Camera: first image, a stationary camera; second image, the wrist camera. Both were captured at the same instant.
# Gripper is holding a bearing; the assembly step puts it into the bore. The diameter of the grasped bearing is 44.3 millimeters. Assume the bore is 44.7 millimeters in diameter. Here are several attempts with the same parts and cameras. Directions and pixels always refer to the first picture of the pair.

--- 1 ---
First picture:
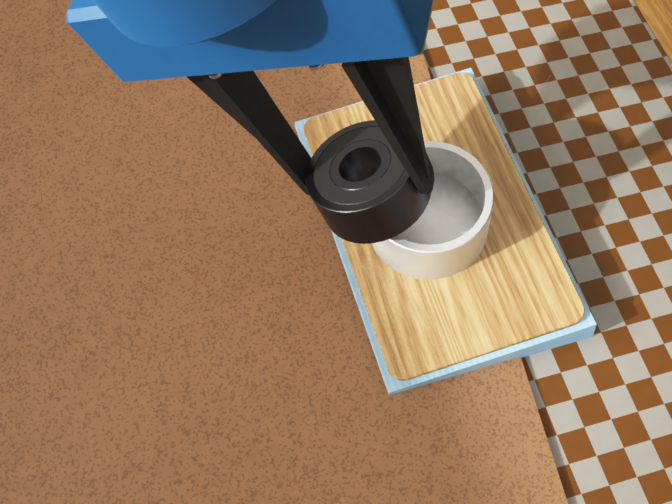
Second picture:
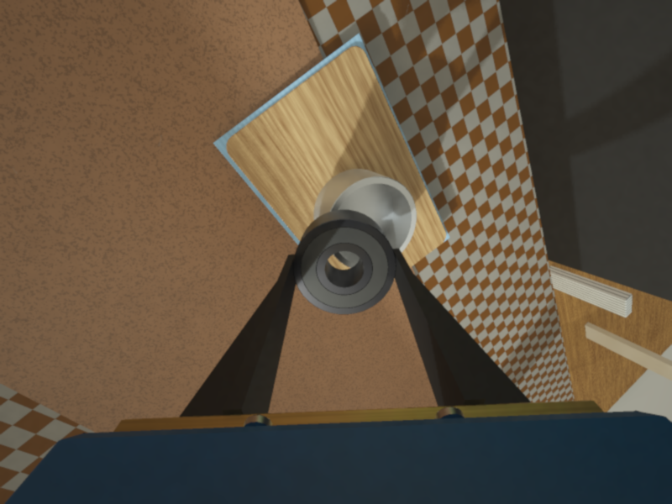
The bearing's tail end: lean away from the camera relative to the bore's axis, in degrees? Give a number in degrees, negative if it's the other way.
10

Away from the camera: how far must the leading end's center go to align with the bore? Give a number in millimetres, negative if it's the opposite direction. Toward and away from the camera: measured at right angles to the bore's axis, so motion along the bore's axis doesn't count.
5

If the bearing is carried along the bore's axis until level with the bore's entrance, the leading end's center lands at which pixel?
[377, 205]

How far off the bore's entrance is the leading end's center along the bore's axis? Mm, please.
7 mm

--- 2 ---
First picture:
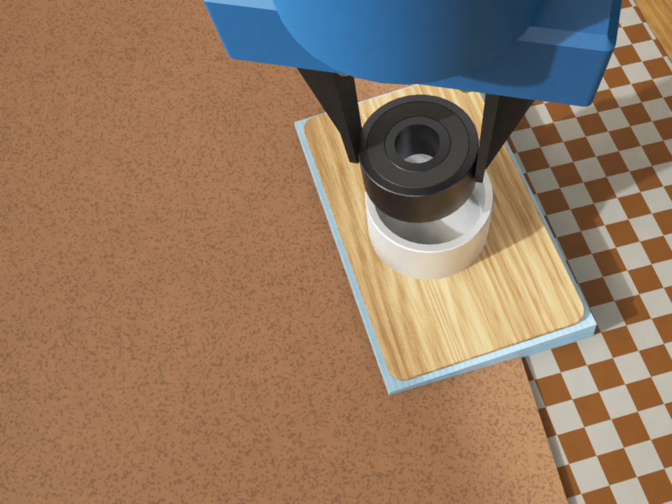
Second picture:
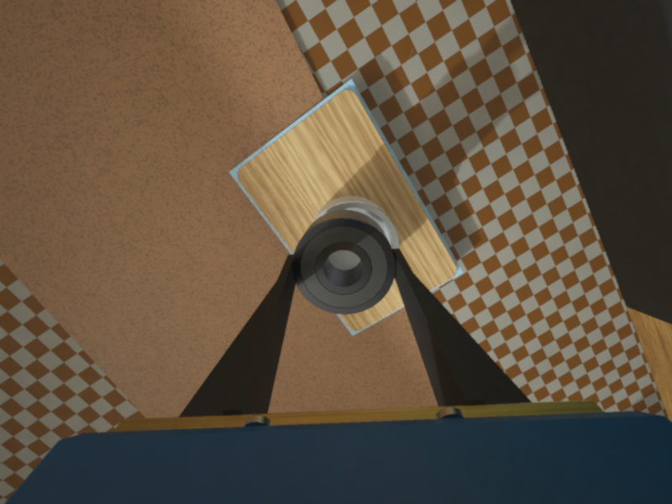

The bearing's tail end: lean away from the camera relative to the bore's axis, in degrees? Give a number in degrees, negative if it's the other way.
0

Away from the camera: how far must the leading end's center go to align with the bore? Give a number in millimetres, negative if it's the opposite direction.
-2

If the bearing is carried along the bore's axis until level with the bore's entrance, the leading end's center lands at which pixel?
[419, 189]

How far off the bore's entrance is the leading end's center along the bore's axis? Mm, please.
13 mm

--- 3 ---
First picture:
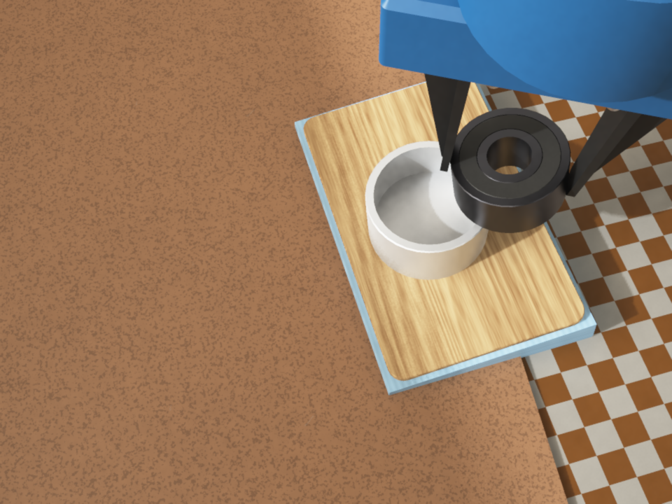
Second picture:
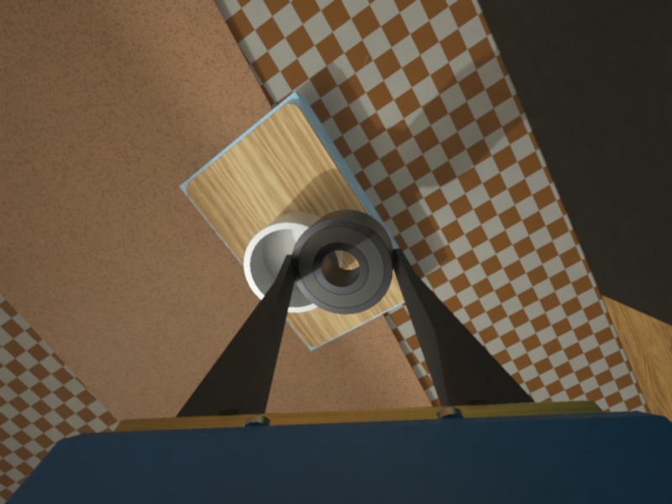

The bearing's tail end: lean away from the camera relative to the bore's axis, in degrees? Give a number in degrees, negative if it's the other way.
1

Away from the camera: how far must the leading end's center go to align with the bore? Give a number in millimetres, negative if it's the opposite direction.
-8

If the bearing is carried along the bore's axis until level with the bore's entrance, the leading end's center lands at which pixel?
[508, 187]

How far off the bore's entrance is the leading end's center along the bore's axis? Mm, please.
3 mm

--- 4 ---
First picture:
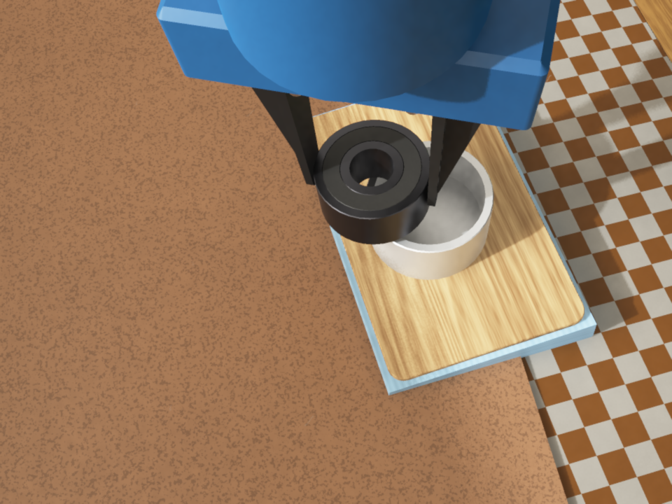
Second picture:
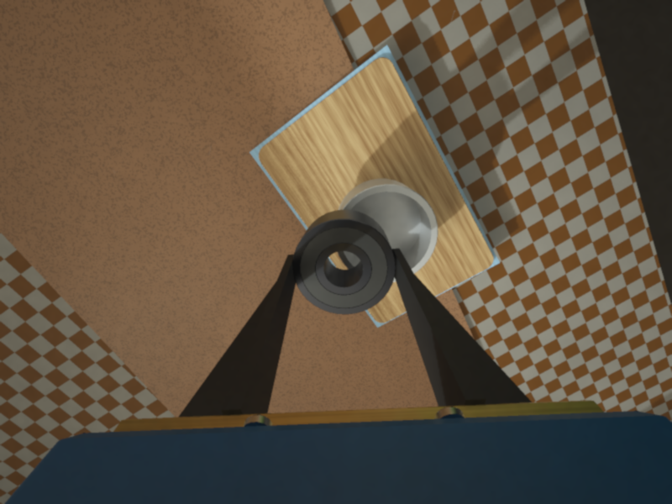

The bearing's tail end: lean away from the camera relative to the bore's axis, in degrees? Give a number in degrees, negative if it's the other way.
2

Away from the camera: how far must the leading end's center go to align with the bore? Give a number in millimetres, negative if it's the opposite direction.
2

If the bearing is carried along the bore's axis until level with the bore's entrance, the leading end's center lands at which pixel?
[375, 200]

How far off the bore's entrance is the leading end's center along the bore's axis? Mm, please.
4 mm

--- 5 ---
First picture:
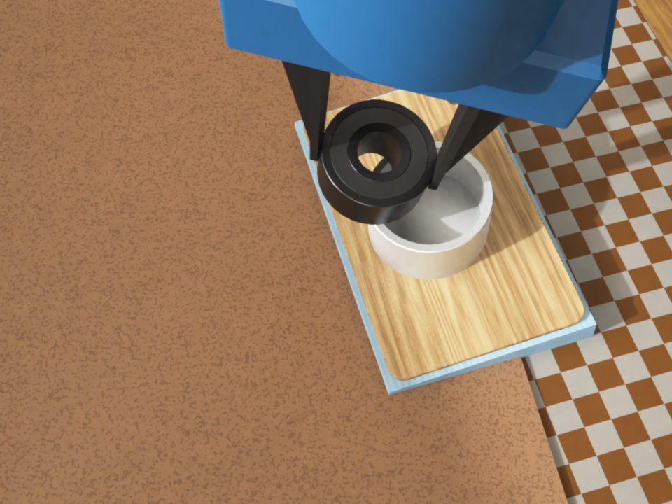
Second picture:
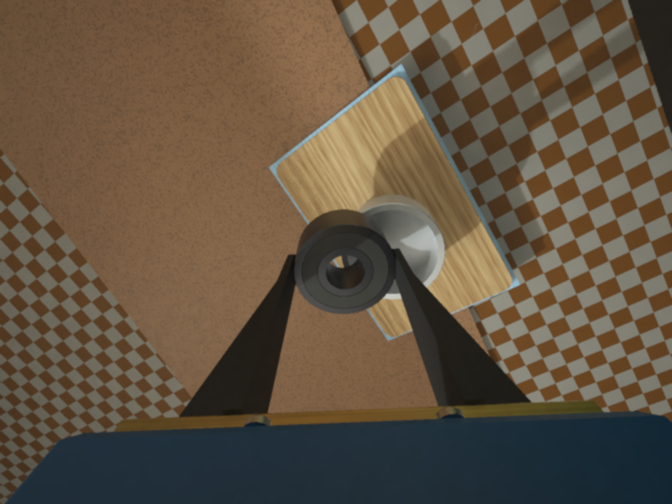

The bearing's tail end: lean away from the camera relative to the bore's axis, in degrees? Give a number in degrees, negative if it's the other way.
-9

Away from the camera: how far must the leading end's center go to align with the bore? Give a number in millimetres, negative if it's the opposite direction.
-8

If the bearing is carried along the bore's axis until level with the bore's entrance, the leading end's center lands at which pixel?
[372, 179]

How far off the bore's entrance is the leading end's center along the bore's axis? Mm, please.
5 mm
